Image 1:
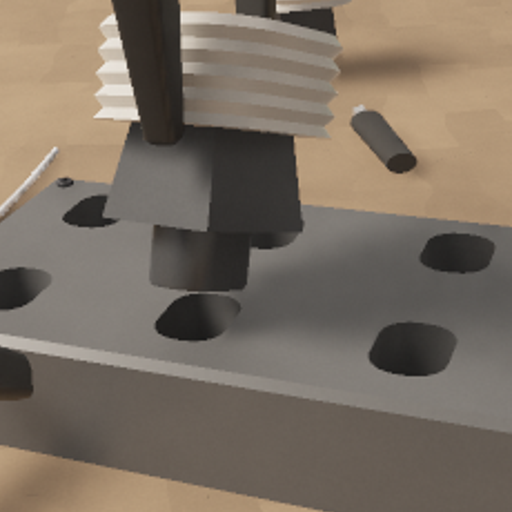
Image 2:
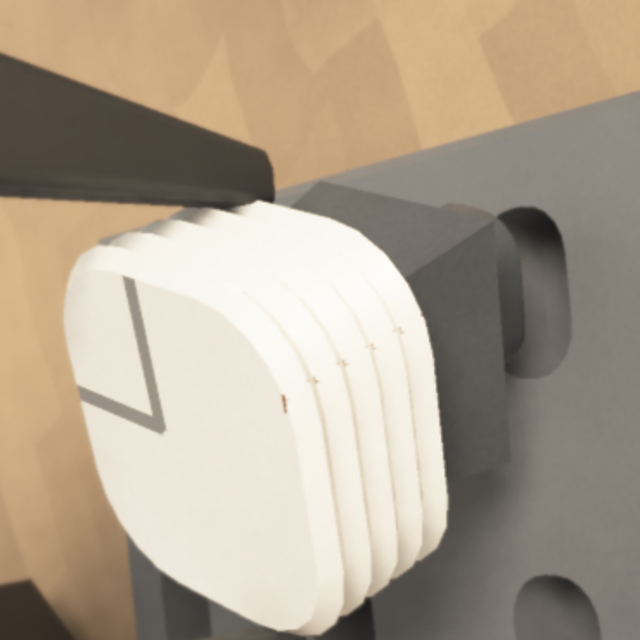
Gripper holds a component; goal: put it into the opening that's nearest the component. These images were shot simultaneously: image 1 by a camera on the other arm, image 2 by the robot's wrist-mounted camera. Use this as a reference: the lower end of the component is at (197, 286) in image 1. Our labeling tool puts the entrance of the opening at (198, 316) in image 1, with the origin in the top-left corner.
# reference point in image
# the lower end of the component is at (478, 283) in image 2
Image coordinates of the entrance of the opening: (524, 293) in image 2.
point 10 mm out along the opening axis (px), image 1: (197, 267)
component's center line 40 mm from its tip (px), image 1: (220, 56)
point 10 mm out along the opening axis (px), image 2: (463, 296)
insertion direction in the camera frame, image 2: [0.75, -0.09, 0.66]
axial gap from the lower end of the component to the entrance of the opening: 7.0 mm
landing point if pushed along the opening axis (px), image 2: (520, 282)
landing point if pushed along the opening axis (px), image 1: (198, 319)
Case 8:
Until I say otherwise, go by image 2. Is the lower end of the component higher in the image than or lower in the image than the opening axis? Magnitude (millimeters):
higher, 1.4 mm
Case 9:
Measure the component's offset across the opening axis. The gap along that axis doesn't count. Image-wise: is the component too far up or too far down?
Too far up
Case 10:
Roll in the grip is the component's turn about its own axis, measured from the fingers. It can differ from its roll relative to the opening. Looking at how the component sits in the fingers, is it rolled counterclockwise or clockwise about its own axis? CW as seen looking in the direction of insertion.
clockwise
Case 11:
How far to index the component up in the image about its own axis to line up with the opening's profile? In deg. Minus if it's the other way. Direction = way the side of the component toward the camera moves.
20
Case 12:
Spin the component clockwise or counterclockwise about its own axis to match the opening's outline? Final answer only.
counterclockwise
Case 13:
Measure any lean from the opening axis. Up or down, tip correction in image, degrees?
Down 20°
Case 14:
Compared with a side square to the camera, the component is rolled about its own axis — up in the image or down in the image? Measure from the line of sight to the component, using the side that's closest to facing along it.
down
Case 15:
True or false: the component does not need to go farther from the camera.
True
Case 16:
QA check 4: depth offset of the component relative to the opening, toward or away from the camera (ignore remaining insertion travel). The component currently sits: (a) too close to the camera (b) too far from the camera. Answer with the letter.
b
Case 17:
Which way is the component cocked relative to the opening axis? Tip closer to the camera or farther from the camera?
farther
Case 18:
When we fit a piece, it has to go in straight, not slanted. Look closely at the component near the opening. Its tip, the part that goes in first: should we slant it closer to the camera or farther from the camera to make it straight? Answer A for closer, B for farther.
A
